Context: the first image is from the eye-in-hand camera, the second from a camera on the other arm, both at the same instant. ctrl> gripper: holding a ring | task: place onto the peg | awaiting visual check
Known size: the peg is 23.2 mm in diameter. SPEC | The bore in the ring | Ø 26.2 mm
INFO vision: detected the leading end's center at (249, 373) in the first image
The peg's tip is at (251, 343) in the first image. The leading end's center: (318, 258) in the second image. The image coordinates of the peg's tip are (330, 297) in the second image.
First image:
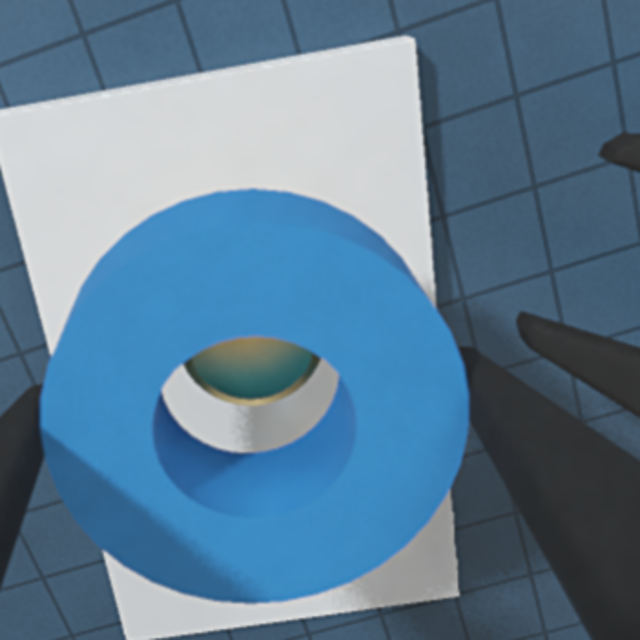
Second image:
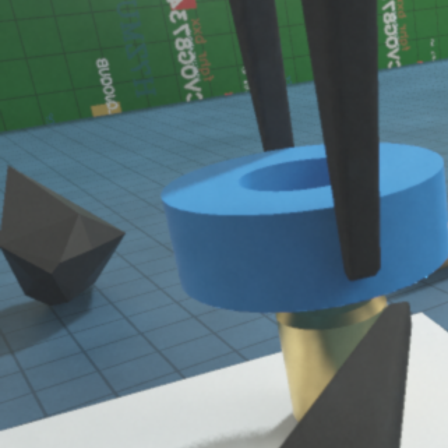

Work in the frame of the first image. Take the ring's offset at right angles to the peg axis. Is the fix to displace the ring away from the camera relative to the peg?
No
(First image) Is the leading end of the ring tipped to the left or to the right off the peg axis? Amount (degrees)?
0.1° right
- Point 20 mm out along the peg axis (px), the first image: (257, 401)
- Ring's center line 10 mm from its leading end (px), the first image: (251, 403)
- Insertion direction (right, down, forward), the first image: [0.00, -0.41, 0.91]
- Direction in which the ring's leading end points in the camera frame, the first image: [0.00, -0.40, 0.92]
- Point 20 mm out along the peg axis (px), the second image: (316, 205)
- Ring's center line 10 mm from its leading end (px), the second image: (311, 211)
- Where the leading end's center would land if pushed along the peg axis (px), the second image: (324, 297)
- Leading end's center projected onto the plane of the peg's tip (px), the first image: (246, 350)
